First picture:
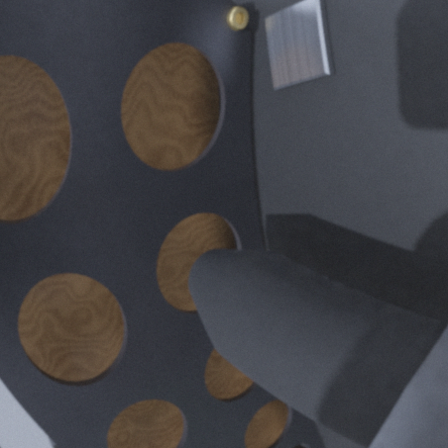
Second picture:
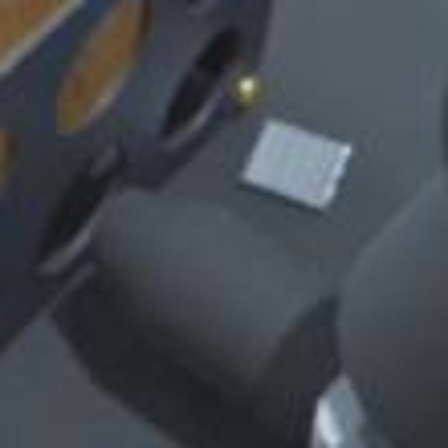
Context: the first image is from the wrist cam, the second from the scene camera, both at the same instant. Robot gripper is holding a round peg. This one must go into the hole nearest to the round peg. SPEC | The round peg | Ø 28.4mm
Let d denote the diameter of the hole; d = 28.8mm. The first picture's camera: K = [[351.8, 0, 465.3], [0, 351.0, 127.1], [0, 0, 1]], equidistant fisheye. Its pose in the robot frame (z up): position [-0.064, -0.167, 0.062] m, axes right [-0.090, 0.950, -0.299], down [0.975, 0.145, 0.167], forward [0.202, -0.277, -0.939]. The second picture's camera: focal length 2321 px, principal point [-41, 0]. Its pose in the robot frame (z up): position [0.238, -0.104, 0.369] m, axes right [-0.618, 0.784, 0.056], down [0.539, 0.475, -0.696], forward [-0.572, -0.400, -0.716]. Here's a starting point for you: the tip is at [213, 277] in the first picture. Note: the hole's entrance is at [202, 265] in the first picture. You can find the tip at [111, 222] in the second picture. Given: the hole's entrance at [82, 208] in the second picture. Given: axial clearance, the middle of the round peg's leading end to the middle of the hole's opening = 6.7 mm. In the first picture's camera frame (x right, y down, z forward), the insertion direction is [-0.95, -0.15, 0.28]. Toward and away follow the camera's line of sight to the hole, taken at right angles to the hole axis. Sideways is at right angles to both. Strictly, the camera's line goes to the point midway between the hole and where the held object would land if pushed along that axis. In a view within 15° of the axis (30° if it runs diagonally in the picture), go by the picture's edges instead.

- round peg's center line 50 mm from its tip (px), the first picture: [387, 378]
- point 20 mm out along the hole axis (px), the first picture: [249, 298]
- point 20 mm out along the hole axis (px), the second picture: [168, 262]
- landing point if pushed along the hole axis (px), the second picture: [83, 204]
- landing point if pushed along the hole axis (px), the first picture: [199, 266]
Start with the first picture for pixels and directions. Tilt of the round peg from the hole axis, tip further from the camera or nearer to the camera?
nearer
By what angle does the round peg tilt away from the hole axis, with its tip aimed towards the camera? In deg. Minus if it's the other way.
2
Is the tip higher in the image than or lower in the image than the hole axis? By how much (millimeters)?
lower, 0.9 mm
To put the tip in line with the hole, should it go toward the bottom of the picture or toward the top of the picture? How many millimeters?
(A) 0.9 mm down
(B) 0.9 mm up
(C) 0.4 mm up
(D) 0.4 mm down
B
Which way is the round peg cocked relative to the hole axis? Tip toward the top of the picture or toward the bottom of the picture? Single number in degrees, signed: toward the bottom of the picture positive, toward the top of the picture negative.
-1
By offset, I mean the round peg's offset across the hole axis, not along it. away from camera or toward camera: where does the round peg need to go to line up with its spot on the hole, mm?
away from camera, 0.6 mm
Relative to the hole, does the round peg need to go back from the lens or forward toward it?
Back from the lens, 0.6 mm.
